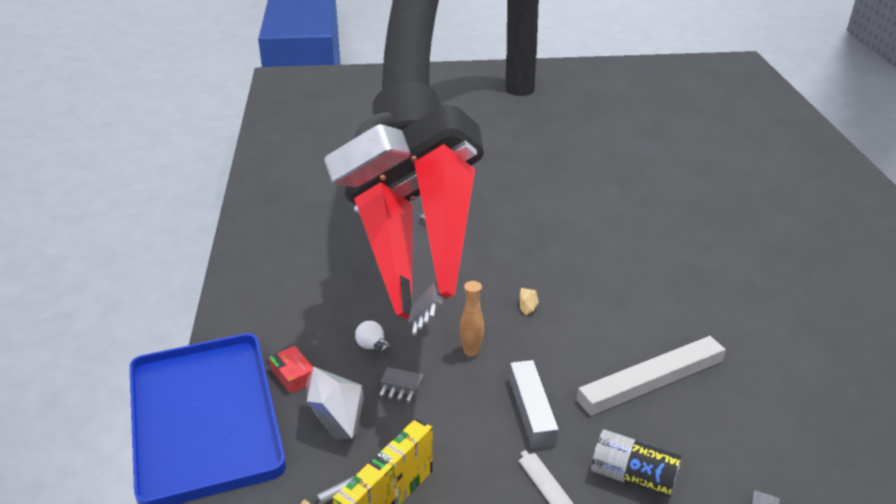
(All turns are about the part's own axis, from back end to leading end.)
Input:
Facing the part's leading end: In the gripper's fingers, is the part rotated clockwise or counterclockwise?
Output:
Counterclockwise
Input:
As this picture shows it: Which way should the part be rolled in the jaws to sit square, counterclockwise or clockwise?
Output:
Clockwise
